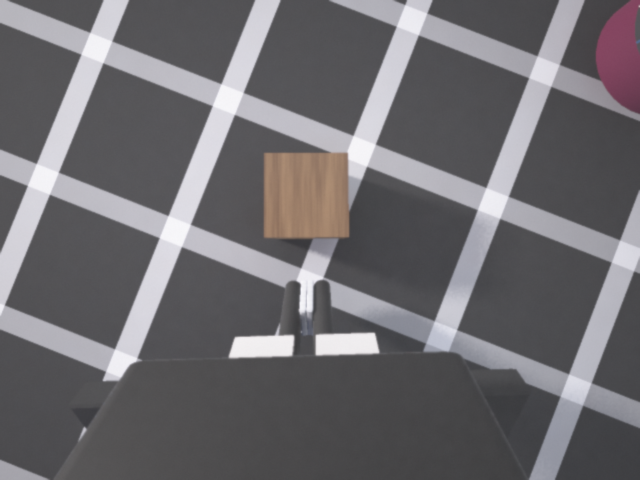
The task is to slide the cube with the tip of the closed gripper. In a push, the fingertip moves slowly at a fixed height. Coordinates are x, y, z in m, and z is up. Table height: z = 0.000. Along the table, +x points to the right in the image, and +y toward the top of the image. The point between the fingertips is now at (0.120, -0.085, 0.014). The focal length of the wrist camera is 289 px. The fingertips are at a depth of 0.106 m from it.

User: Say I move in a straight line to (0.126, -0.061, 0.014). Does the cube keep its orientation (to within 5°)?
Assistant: No.
